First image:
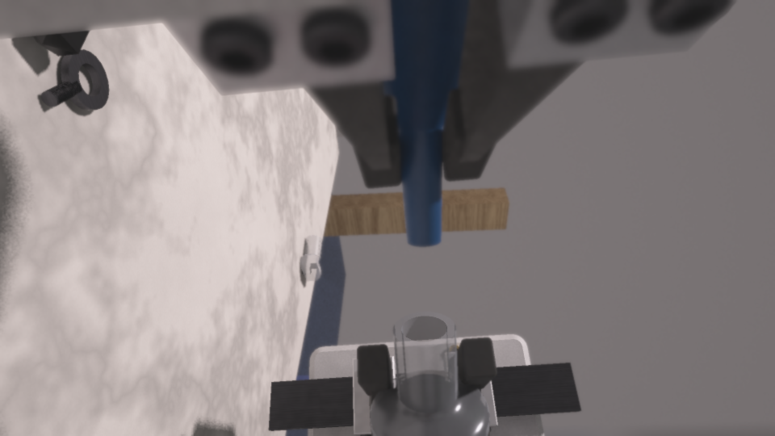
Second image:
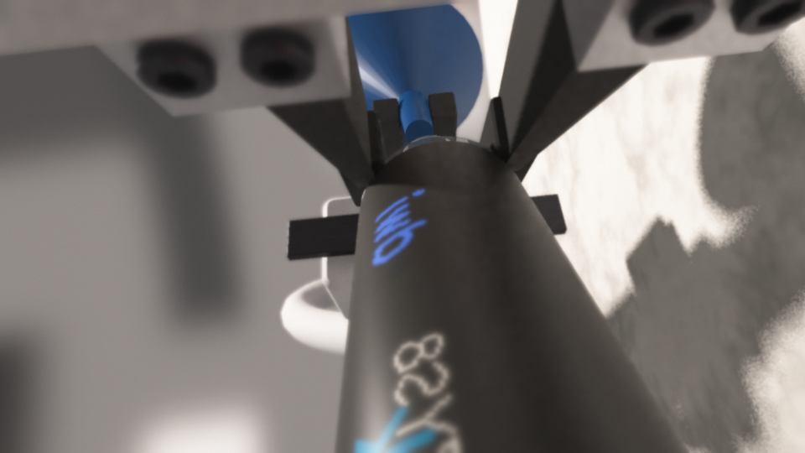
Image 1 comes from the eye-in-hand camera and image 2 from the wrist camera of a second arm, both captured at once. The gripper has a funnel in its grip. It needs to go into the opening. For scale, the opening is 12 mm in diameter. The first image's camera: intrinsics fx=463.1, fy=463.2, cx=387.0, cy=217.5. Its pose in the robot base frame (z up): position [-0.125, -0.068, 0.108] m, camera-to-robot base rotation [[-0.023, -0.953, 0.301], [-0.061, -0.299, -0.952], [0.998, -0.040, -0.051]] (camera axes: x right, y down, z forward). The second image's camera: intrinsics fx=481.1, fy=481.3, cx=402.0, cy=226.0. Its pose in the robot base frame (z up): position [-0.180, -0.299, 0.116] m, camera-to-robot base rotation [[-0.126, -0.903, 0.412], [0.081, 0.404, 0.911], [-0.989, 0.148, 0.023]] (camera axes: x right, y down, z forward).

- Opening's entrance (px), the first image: x=424, y=328
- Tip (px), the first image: x=424, y=241
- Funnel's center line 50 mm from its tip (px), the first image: x=415, y=23
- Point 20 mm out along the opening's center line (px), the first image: x=420, y=258
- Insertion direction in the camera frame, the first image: [0.08, 0.94, 0.33]
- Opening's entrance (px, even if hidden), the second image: x=430, y=166
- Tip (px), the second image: x=419, y=133
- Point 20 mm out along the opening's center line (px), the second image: x=425, y=141
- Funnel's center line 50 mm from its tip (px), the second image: x=408, y=87
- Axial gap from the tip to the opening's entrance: 24 mm
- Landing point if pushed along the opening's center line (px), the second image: x=425, y=163
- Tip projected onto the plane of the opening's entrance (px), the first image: x=428, y=325
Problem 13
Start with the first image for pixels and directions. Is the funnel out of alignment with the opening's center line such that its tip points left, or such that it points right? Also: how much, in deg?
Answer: Left, 0.8°
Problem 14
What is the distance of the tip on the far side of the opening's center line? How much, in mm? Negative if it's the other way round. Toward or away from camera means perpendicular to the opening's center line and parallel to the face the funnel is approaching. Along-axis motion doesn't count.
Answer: 1
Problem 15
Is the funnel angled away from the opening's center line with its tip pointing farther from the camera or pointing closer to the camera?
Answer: Closer
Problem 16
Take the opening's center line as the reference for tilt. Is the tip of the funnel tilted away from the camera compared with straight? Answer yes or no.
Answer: no
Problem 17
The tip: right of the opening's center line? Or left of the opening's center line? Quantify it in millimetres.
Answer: Right, 1 mm
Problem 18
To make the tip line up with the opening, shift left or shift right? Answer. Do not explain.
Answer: Left
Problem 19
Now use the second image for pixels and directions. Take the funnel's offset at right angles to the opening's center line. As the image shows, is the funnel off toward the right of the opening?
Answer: No
